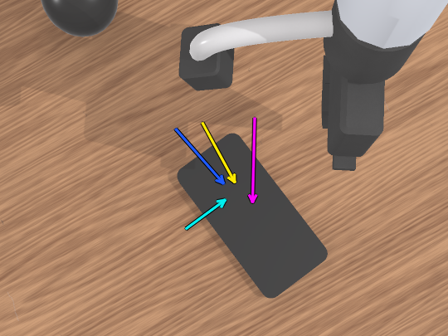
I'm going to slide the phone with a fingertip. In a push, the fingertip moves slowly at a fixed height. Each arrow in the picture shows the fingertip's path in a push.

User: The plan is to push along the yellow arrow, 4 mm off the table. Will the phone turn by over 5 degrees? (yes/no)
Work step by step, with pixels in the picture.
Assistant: The push goes from [202, 123] to [234, 182].
In the picture, it goes mostly down.
The center of mass is at [251, 215].
The push's line passes through the center of mass.
Pushing down, through the center of mass, slides it with almost no turn.
Answer: no
